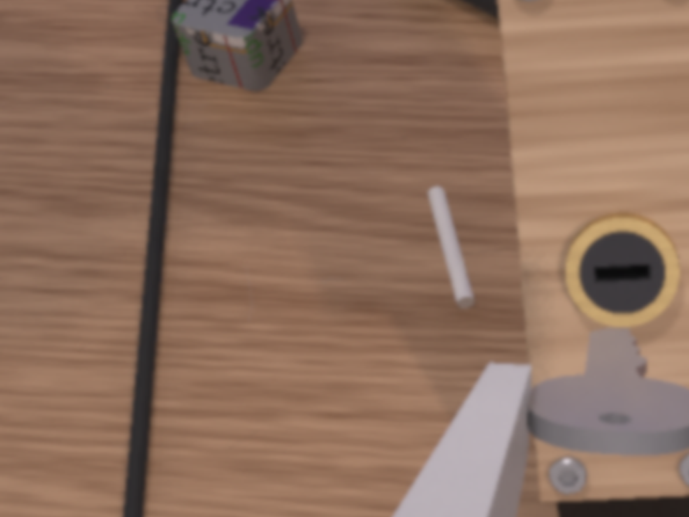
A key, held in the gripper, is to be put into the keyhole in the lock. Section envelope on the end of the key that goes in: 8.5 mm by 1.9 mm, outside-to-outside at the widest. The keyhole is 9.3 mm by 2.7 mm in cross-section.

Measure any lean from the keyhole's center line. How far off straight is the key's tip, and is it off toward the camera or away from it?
3°, away from the camera

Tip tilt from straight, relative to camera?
3° away from the camera.

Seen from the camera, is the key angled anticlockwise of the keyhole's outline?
No

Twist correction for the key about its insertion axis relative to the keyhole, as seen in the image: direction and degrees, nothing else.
counterclockwise 7°

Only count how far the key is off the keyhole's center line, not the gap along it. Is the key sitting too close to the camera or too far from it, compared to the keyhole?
Too close

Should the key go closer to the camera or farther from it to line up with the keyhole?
Farther
